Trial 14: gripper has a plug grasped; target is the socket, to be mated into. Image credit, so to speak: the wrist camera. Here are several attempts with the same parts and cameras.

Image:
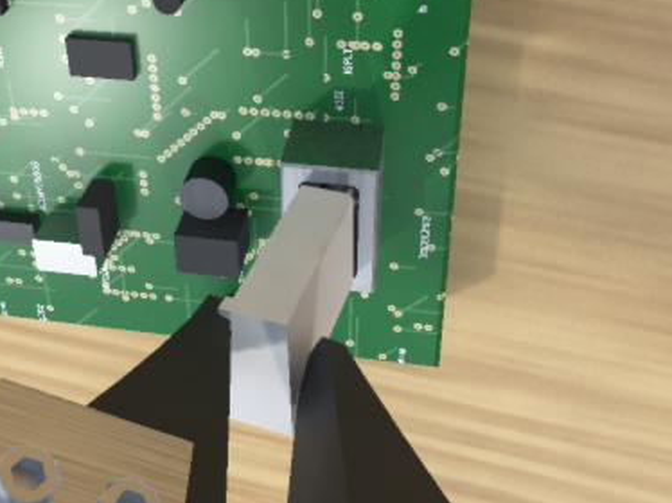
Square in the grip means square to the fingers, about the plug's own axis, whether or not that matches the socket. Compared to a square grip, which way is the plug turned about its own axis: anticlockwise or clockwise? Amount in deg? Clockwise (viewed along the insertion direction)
Anticlockwise, 29 degrees
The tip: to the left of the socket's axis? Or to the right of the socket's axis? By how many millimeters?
0.0 mm
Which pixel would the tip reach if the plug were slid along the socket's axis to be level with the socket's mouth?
(328, 230)

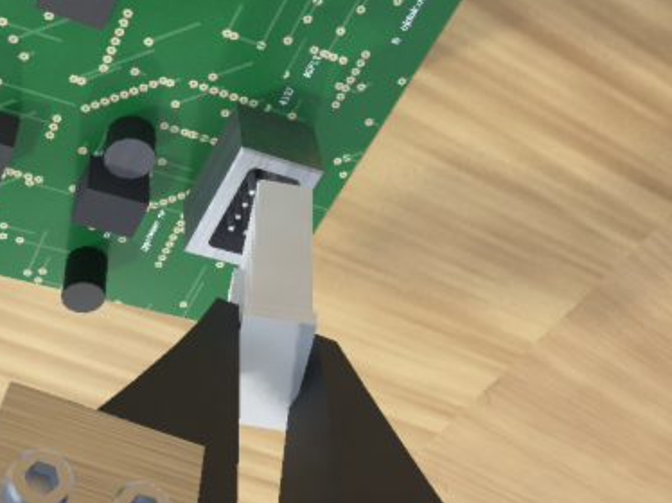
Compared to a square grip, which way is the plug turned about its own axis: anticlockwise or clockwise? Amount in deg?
Anticlockwise, 15 degrees
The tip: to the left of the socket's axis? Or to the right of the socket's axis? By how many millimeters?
Right, 2.9 mm
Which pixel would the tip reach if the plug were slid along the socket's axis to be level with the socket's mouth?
(270, 187)

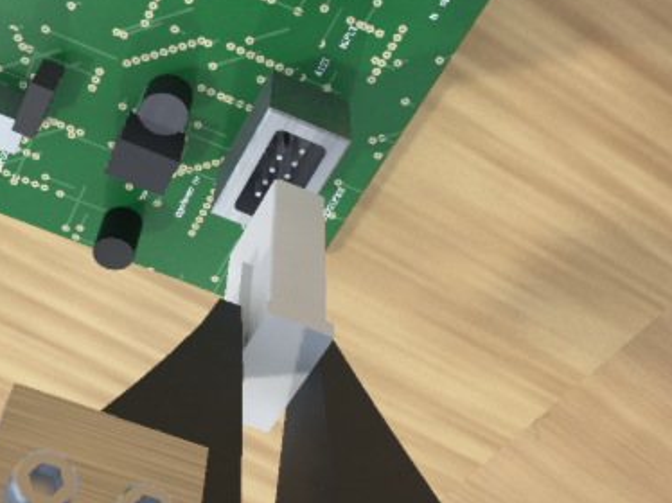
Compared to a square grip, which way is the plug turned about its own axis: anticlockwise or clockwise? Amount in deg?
0 degrees
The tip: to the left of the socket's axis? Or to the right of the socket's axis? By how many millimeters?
0.0 mm
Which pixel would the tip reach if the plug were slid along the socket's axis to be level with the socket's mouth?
(279, 179)

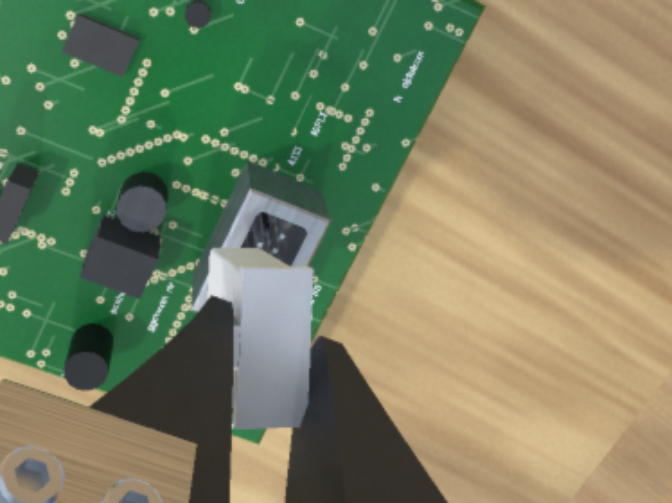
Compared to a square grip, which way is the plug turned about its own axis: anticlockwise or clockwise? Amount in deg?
Anticlockwise, 19 degrees
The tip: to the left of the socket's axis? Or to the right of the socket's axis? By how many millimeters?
Left, 4.4 mm
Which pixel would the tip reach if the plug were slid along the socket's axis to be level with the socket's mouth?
(231, 273)

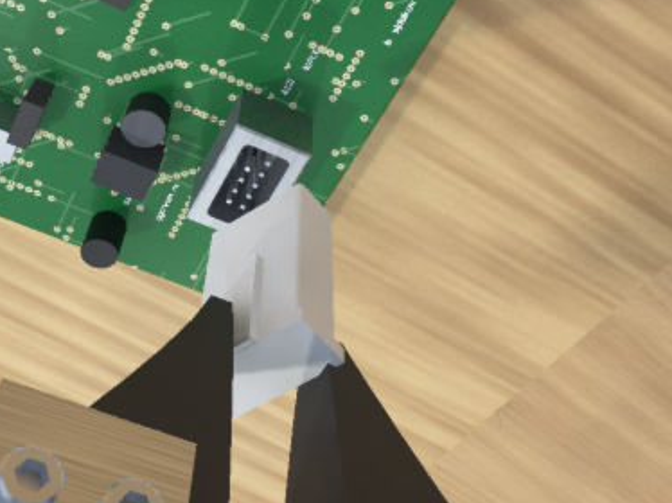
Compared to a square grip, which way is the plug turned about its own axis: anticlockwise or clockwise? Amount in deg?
Clockwise, 28 degrees
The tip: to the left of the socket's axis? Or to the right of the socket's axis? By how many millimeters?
Right, 4.2 mm
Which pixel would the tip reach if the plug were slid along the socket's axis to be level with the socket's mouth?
(278, 137)
